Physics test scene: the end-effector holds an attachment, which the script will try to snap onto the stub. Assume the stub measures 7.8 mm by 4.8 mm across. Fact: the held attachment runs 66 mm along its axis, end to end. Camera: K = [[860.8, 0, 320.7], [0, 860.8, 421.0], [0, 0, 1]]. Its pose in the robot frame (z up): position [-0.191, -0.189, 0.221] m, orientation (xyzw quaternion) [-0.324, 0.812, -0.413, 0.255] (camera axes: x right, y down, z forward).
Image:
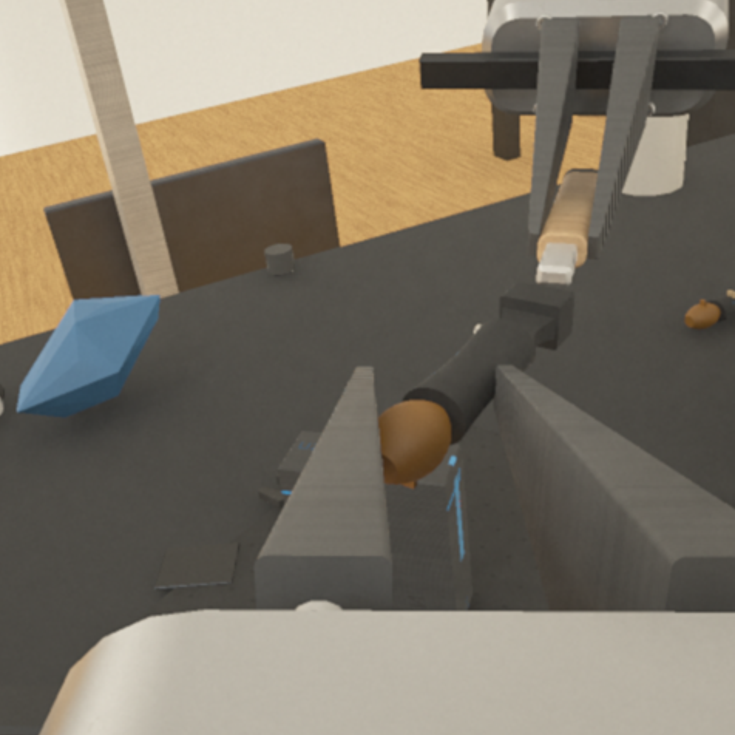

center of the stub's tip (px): (553, 277)
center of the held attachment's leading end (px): (544, 307)
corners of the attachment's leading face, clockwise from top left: (516, 280), (575, 291), (572, 334), (514, 322)
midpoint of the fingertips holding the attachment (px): (433, 386)
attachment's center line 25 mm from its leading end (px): (492, 358)
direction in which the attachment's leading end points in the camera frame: [0.58, -0.49, 0.66]
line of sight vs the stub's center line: 19°
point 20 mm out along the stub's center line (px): (544, 307)
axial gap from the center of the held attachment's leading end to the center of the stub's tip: 20.2 mm
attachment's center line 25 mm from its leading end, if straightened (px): (530, 353)
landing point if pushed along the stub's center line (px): (553, 277)
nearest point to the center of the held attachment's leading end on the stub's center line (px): (544, 307)
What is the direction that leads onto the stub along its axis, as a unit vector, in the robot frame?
[0.50, -0.86, -0.11]
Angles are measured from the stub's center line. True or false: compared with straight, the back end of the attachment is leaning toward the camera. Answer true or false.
false
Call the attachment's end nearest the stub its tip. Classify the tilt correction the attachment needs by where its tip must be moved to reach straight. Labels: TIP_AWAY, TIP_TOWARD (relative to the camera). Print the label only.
TIP_AWAY
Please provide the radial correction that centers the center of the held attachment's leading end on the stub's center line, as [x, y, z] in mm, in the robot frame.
[0.0, 0.0, 0.0]
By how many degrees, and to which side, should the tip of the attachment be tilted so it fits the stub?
15° to the left
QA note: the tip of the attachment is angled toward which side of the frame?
Right
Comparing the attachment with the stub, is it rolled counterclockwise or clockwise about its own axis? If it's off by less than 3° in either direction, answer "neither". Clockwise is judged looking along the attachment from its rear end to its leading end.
neither
